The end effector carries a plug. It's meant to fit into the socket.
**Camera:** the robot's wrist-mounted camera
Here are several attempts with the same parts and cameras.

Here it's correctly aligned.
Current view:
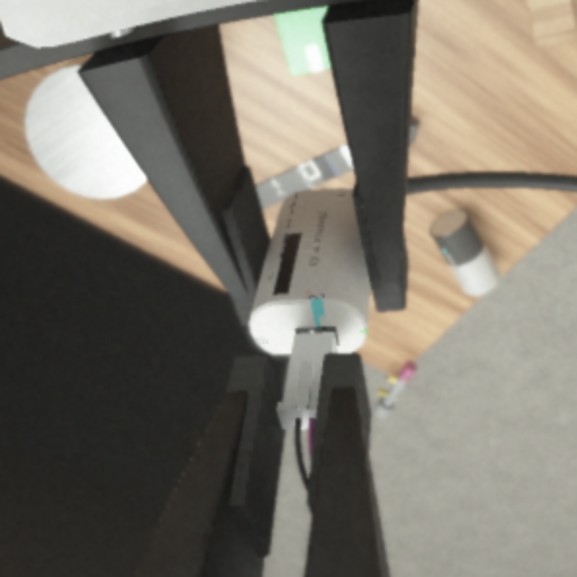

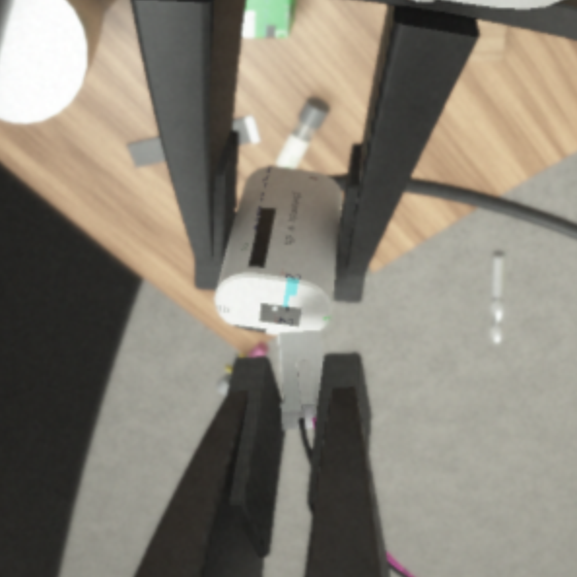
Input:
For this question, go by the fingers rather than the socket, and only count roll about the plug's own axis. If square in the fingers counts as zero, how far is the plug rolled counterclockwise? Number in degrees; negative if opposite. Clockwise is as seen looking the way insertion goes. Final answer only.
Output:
-11

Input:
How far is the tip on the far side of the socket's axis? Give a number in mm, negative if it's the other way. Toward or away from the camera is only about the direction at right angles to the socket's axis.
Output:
1.1

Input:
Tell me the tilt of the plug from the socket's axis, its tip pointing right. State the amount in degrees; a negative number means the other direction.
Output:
-9
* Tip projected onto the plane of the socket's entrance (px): (301, 321)

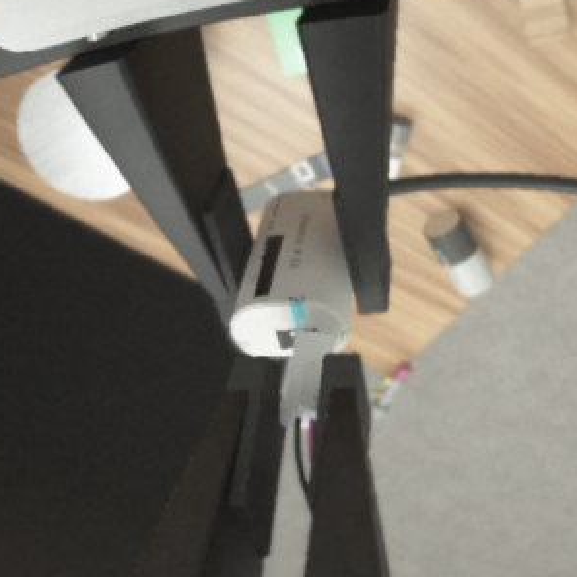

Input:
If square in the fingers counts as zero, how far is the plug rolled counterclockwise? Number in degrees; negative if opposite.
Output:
-14

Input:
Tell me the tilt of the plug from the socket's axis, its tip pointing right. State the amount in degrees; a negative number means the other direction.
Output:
0
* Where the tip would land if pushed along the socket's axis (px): (315, 339)

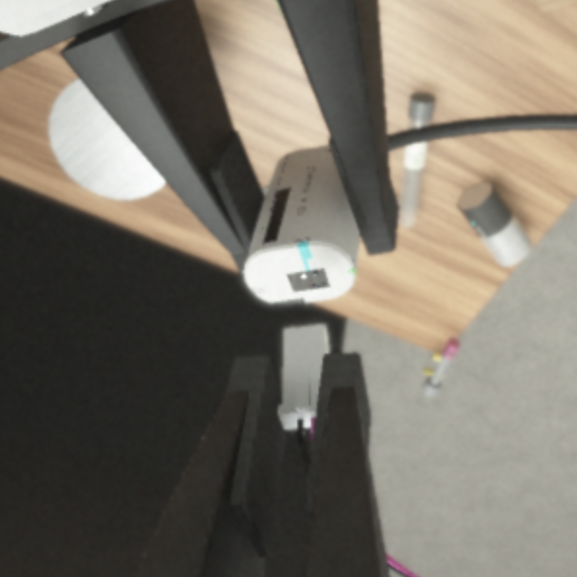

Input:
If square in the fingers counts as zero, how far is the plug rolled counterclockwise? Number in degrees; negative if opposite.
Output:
0

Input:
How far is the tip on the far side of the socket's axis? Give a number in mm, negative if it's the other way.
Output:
1.1

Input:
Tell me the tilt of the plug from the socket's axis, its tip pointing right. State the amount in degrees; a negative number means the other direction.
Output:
-7
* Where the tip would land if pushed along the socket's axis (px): (314, 285)
